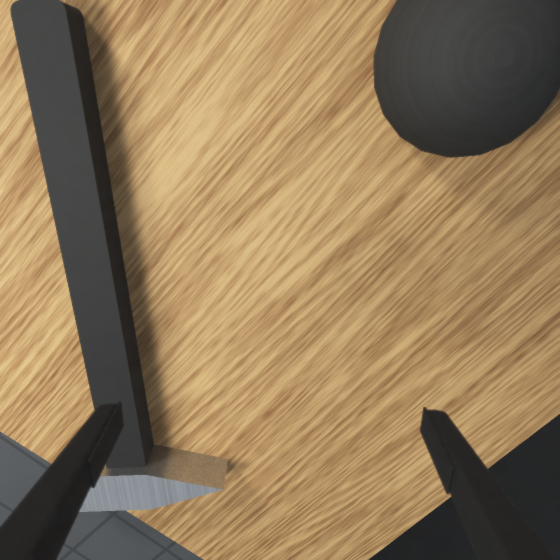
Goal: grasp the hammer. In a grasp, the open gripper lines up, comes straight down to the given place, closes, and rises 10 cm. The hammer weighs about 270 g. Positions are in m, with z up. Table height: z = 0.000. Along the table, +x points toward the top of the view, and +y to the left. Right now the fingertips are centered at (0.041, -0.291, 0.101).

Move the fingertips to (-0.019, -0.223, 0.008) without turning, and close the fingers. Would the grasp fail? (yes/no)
no
